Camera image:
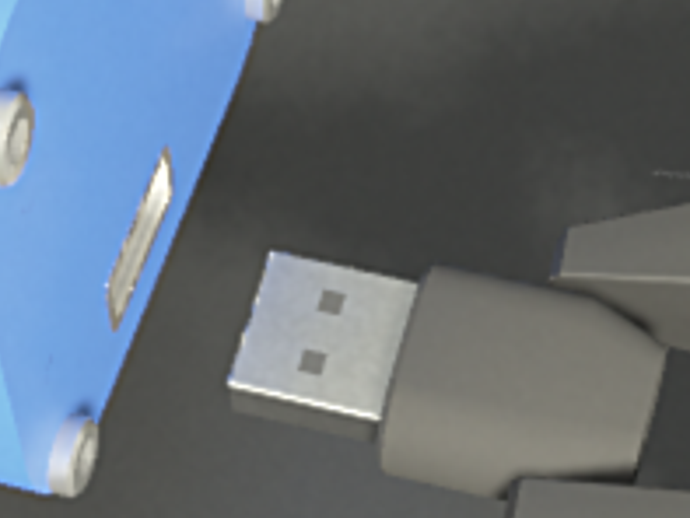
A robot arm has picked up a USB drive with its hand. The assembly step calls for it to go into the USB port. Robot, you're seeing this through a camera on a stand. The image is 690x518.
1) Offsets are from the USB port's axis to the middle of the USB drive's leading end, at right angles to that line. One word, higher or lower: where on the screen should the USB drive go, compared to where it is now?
higher

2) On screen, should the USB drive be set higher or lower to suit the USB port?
higher

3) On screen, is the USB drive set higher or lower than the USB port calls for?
lower

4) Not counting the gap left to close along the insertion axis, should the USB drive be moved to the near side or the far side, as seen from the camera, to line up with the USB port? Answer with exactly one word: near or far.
far

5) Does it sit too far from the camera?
No.
